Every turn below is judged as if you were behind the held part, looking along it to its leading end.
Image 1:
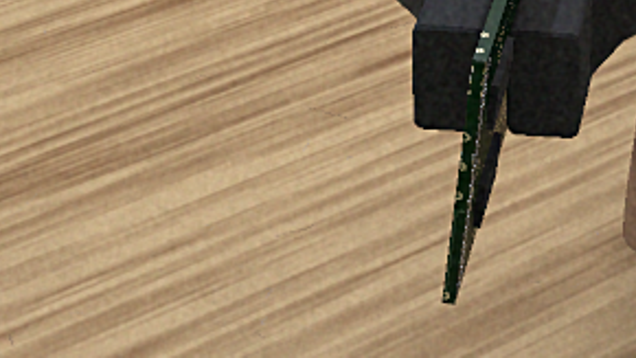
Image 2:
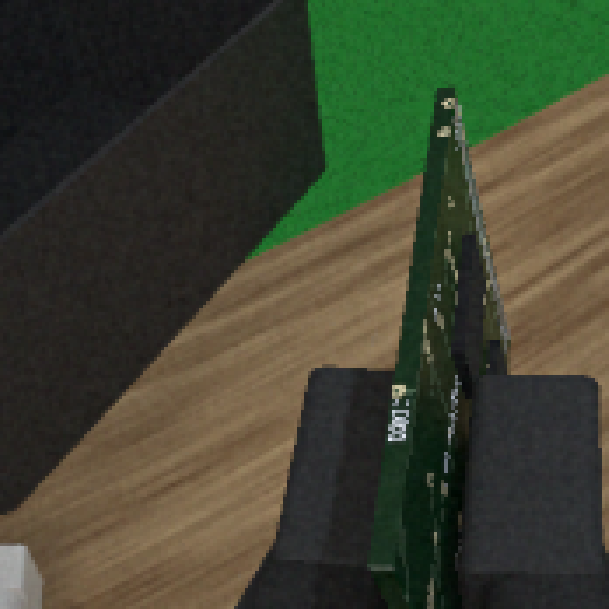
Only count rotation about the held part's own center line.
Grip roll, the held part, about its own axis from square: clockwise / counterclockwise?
Counterclockwise
